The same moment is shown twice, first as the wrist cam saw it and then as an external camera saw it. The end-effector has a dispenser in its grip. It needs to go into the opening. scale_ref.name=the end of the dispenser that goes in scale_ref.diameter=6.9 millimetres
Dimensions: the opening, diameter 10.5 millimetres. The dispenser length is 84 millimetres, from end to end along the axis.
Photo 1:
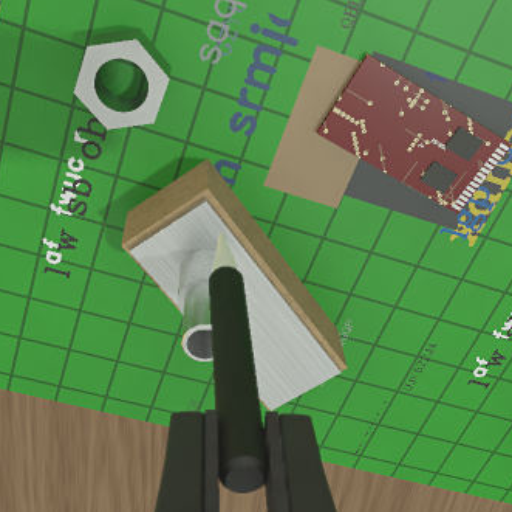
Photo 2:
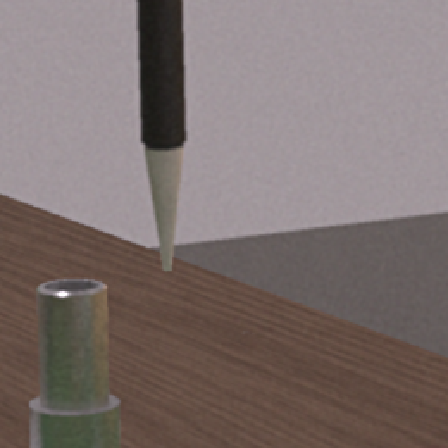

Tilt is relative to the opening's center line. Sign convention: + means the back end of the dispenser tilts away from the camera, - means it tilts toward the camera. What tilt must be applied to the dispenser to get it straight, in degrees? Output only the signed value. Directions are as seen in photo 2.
+2.0

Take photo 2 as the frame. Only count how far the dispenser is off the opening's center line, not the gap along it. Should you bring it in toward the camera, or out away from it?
Out away from it

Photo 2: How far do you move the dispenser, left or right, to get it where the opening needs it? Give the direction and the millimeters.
17 mm left
